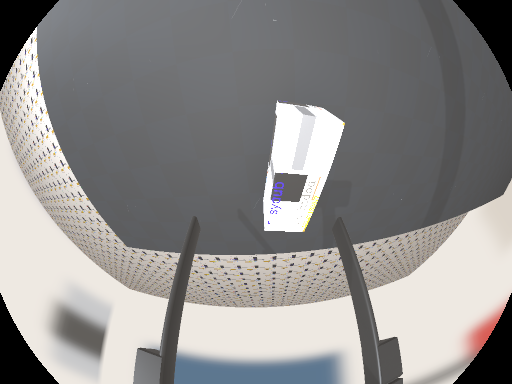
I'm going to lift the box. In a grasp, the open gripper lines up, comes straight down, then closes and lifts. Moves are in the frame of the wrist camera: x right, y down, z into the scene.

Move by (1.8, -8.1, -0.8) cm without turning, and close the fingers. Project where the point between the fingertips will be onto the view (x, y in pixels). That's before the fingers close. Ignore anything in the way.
(295, 107)

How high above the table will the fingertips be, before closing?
0.8 cm

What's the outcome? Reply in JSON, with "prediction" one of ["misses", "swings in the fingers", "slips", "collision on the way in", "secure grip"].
{"prediction": "secure grip"}

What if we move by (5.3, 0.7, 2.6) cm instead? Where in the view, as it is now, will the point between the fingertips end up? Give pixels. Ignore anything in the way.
(326, 224)

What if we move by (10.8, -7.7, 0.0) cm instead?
(386, 131)

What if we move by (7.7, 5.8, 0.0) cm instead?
(355, 285)

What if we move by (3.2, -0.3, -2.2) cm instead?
(326, 225)
